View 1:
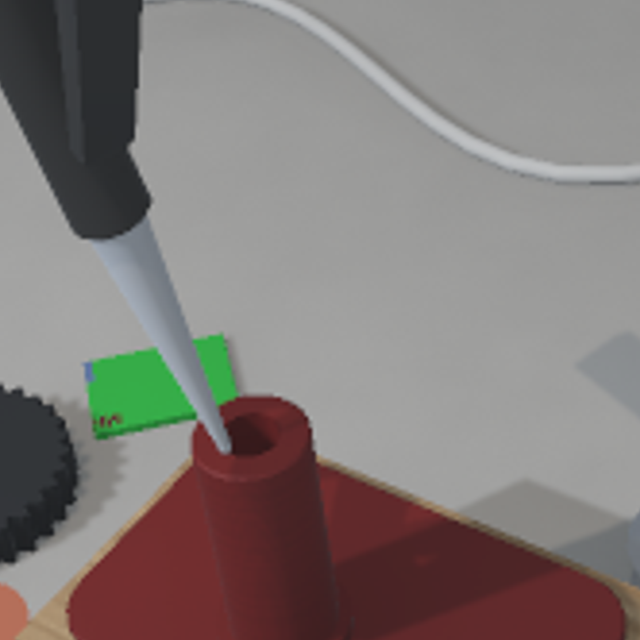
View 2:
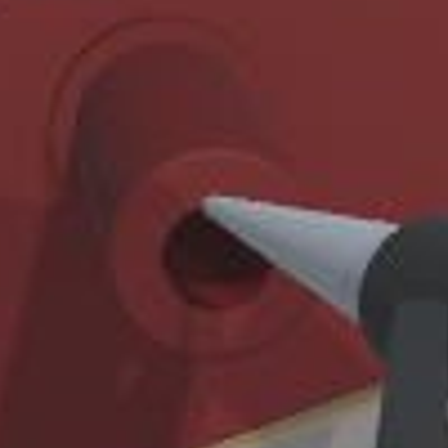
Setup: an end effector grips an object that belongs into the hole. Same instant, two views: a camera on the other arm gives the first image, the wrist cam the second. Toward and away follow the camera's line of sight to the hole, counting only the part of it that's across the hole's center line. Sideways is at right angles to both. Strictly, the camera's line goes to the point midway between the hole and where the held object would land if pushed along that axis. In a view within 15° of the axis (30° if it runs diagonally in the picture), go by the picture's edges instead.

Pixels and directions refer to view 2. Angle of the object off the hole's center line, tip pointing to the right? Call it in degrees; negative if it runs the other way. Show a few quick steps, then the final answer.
Tip at (212,205)
30 mm back along its center line: (370,271)
If it were straight, that would be at (265,328)
The difference has a component of 119.3 px to the right
At about 15.07 px/mm, that's 119.3 / 15.07 = 7.9 mm
Its tail end leans asin(7.9 / 30) = 15° that way, so its tip points to the left
So: -15

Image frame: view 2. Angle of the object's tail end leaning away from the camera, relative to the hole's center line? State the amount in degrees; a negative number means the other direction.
-1

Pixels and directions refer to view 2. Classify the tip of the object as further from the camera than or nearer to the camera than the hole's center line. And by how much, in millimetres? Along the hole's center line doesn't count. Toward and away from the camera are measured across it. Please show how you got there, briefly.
View 2: tip at (212,205), hole at (217,258)
View 1: tip at (226,449), hole at (250,434)
Let g be the gap along the axis, d the offset away from view 2's camera, and s the offset to the right in view 2
s ≈ 1.2 mm
In view 2 it looks -3.9 mm out along the axis: 0.31 g + 0.95 d - 0.01 s = -3.9
In view 1 it looks -1.4 mm out along the axis: 0.72 g + 0.52 d + 0.46 s = -1.4
Solving: g = 0.3 mm, d = -4.2 mm
So: 4.2 mm nearer

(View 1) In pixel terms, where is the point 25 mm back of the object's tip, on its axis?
(157,308)

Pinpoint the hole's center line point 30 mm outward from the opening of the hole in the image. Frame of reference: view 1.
(220,272)

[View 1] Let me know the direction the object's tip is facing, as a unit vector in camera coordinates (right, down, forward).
[0.28, 0.79, 0.55]

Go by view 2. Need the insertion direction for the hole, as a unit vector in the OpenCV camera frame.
[-0.19, -0.34, 0.92]

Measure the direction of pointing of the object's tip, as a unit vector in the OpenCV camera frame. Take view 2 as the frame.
[-0.42, -0.21, 0.88]

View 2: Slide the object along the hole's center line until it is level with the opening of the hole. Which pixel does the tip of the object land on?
(212,204)

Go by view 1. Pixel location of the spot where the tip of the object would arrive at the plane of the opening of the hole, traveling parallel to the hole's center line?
(226,451)

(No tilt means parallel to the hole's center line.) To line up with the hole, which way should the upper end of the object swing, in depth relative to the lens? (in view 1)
Toward the lens

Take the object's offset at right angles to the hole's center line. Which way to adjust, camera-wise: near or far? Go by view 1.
Far.

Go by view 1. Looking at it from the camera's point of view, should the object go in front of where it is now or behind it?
behind
